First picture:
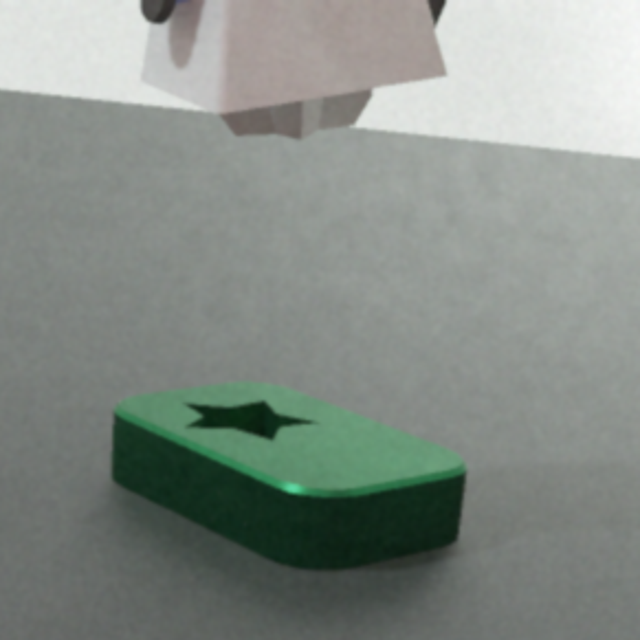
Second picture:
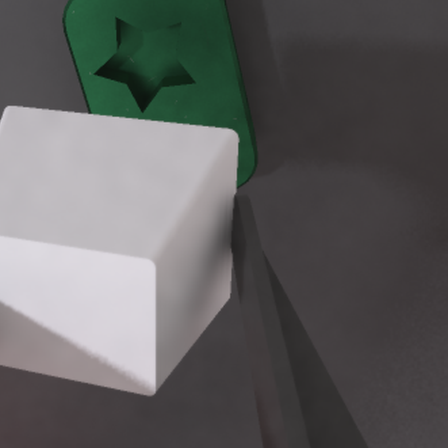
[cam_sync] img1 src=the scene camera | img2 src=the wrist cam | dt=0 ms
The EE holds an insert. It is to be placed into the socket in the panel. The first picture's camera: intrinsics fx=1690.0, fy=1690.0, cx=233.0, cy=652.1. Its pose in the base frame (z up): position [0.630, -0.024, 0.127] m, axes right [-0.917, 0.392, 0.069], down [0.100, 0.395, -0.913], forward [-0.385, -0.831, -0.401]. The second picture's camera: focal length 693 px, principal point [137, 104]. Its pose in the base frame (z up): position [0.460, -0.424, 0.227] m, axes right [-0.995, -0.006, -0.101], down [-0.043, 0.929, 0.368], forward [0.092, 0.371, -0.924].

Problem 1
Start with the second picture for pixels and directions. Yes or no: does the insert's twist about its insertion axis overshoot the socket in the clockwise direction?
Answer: Yes
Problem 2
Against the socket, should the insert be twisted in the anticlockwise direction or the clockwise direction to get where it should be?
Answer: anticlockwise
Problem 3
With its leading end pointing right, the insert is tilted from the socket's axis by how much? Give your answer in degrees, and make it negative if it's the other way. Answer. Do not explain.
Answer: 9
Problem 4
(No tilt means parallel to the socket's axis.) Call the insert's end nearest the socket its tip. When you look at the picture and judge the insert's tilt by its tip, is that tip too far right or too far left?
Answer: The tip is too far right.
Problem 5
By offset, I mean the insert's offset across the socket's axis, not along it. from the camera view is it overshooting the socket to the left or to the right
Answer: to the right
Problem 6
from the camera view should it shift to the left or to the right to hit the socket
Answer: to the left
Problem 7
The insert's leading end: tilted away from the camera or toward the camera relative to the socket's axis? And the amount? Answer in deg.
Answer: 4° toward
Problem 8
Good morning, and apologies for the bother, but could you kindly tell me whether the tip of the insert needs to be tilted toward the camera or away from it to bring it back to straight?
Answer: Away
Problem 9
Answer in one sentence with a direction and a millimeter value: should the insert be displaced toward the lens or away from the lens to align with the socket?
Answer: It should be displaced 7.2 mm toward the lens.
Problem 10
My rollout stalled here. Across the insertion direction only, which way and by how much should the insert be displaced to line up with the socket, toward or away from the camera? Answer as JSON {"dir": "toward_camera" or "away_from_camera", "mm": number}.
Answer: {"dir": "toward_camera", "mm": 7.2}
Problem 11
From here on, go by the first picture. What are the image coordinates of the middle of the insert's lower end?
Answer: [292, 126]
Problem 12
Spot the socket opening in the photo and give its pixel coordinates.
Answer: [244, 418]
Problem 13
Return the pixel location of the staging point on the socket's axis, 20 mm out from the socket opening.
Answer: [251, 329]
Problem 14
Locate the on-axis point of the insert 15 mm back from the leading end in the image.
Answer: [288, 49]
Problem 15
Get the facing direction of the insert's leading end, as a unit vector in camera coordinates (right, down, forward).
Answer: [0.07, 0.87, 0.49]
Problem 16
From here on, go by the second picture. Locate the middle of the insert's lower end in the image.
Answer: [130, 183]
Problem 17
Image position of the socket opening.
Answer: [145, 62]
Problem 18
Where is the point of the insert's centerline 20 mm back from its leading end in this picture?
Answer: [103, 232]
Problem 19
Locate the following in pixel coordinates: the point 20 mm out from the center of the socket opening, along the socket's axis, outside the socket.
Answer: [139, 85]
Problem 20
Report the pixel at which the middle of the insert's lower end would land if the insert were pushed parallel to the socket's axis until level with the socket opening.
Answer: [152, 87]
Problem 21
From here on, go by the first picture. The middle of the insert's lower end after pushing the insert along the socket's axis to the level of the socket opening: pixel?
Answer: [268, 428]
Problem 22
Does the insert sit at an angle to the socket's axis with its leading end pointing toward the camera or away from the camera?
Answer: away
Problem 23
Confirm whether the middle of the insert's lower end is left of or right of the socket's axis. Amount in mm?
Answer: 5.5 mm right
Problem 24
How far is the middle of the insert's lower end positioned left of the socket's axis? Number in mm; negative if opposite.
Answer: -5.5
